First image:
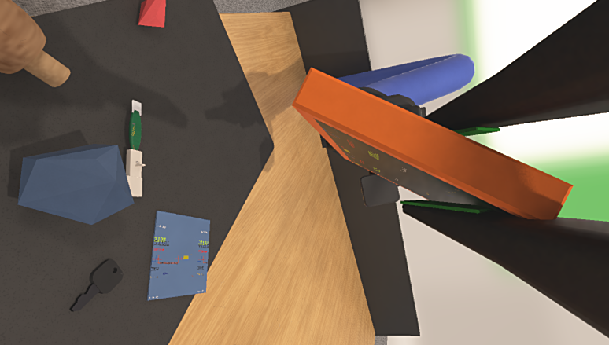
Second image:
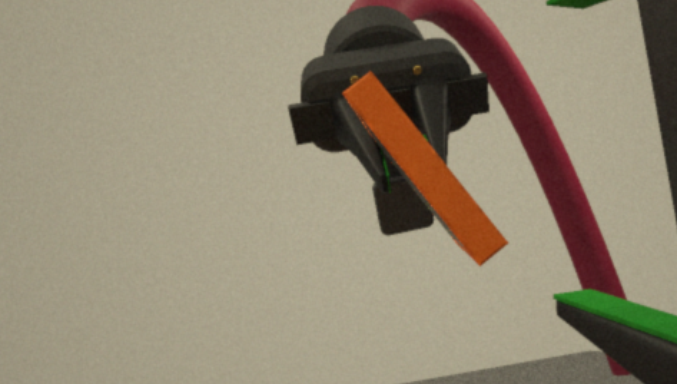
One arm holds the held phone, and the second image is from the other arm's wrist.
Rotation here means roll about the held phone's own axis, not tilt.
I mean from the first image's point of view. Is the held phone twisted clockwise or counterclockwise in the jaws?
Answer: Clockwise
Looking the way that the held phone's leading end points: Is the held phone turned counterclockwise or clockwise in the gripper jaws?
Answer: Clockwise
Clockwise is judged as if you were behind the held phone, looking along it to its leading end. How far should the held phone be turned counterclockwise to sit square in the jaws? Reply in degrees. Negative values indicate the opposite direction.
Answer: +28.1
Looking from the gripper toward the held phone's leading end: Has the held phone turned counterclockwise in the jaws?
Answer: No
